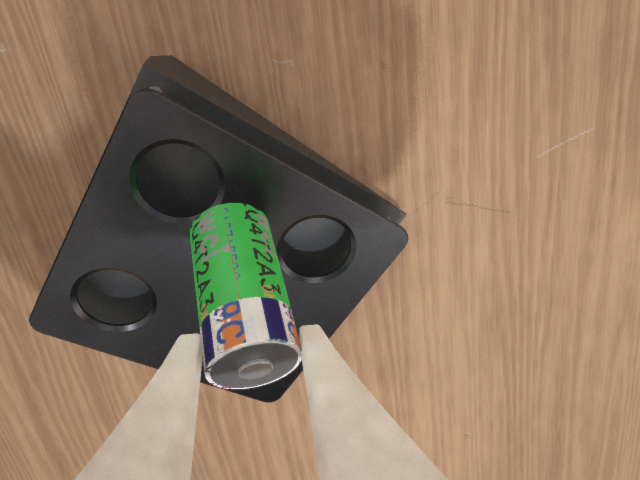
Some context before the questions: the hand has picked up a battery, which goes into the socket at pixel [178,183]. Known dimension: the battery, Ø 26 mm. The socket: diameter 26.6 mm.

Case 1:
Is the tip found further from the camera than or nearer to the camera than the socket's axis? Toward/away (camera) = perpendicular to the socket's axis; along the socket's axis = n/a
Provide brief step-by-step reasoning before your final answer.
Tip at (230, 230), socket at (178, 183)
Gap along the axis ≈ 8.1 mm
Pushed straight in, it lands at (230, 218)
Its miss has a component of 26.3 px further from the camera
Scale that way ≈ 2.64 px/mm
Offset = 26.3 / 2.64 = 10.0 mm
=> Further
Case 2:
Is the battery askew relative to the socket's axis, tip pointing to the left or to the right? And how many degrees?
Left, 11°
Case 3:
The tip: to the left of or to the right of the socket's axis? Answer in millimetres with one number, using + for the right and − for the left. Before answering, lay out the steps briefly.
Tip at (230, 230), socket at (178, 183)
Gap along the axis ≈ 8.1 mm
Pushed straight in, it lands at (230, 218)
Its miss has a component of 57.2 px to the right
Scale that way ≈ 3.06 px/mm
Offset = 57.2 / 3.06 = 18.7 mm
=> 18.7
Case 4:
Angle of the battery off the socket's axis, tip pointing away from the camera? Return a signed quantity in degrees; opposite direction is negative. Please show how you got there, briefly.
Tip at (230, 230)
50 mm back along its center line: (255, 366)
If it were straight, that would be at (225, 334)
The difference has a component of 37.1 px further from the camera
At about 2.95 px/mm, that's 37.1 / 2.95 = 12.6 mm
Its tail end leans asin(12.6 / 50) = 15° that way, so its tip points nearer to the camera
=> -15
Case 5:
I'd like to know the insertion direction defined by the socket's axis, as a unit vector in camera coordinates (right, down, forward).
[-0.14, -0.52, 0.84]
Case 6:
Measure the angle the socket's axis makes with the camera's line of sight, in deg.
26°
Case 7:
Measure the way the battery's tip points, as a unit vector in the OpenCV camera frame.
[-0.26, -0.73, 0.63]
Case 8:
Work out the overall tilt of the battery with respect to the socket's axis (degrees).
19°
